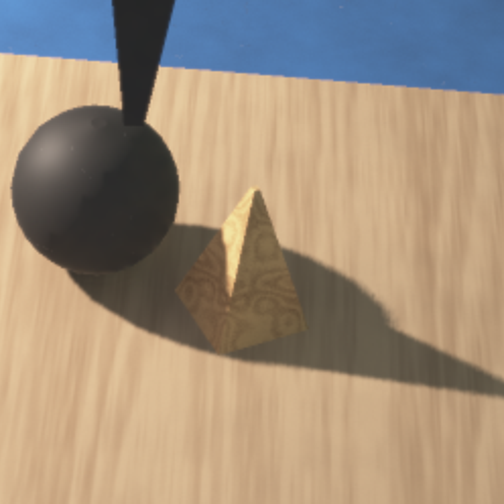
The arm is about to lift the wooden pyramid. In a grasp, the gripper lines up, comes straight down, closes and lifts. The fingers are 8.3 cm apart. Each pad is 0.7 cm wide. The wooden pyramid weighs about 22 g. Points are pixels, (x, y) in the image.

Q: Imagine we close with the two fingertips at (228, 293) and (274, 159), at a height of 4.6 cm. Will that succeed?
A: Yes
